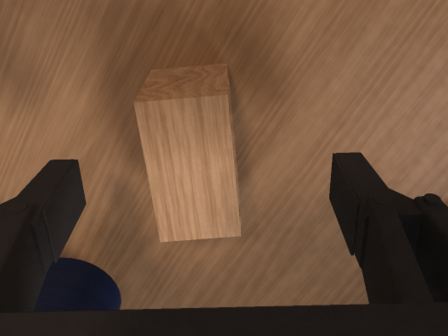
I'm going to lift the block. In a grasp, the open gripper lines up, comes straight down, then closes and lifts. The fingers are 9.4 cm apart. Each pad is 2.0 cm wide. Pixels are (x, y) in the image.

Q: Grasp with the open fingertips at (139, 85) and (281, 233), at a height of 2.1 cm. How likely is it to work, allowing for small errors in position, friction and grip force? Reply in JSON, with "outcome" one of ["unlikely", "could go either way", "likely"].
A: {"outcome": "could go either way"}
